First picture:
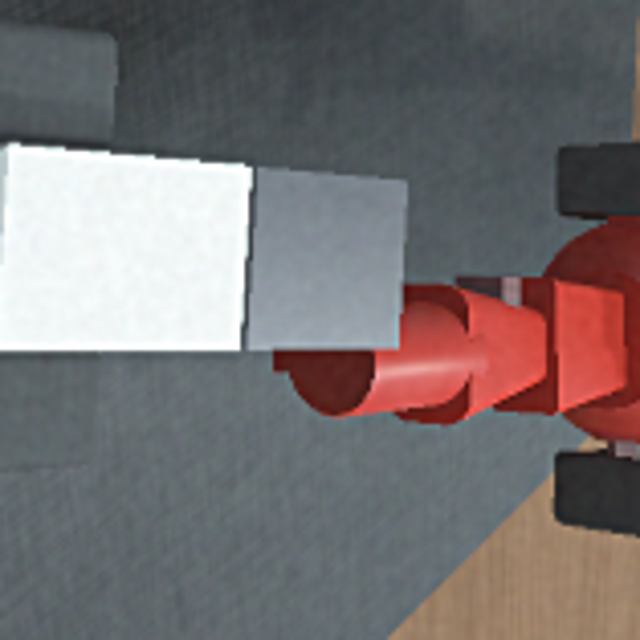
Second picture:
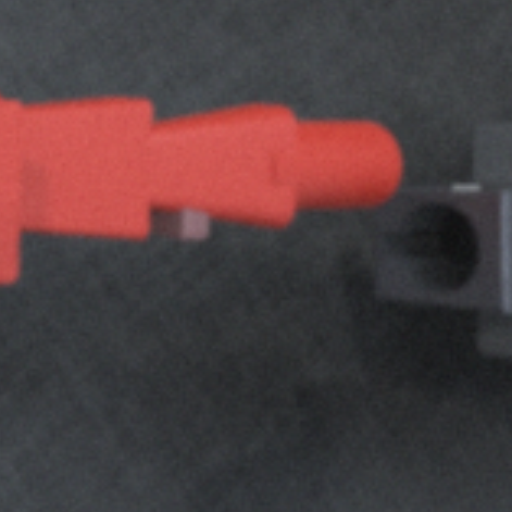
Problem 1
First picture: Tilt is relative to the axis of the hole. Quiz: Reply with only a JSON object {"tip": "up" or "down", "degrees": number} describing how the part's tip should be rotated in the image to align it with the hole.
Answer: {"tip": "up", "degrees": 2.0}
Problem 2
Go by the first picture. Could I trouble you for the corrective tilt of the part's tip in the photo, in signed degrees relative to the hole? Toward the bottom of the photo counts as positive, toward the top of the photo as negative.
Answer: -2.0°
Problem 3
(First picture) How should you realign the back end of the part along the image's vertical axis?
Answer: Tilt it down
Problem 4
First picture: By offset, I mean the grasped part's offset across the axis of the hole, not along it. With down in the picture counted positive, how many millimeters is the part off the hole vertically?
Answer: 9.0 mm
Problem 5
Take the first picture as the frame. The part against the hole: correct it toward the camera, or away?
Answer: toward the camera
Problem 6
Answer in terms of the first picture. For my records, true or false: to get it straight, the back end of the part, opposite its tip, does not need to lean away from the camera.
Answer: True
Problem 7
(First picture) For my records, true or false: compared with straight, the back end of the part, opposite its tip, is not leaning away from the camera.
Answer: False
